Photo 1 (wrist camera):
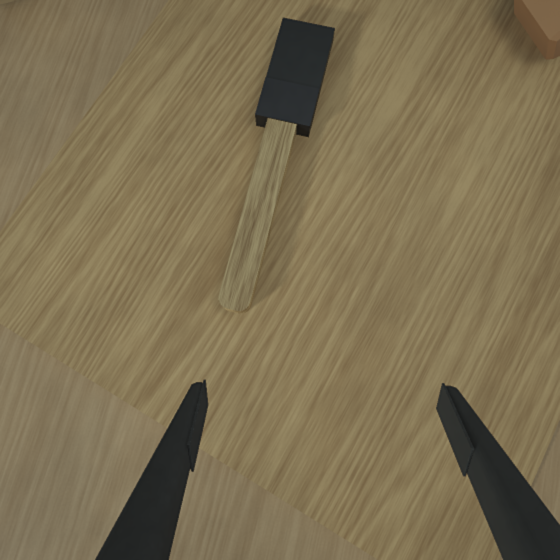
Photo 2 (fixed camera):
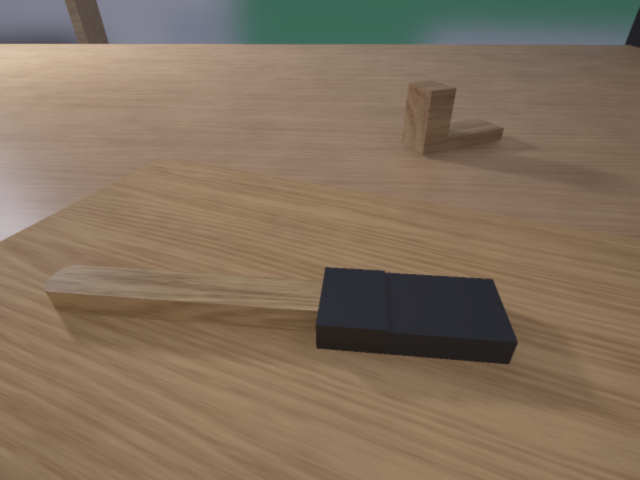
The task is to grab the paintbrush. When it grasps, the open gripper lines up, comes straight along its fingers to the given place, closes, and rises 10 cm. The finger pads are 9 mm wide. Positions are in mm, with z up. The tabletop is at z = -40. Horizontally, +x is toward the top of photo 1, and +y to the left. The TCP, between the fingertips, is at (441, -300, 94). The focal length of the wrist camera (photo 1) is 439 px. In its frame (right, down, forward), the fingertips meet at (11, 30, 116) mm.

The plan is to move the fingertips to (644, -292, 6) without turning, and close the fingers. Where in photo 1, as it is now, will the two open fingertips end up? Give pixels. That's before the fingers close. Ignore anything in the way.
(231, 5) and (342, 5)

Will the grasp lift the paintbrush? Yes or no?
No
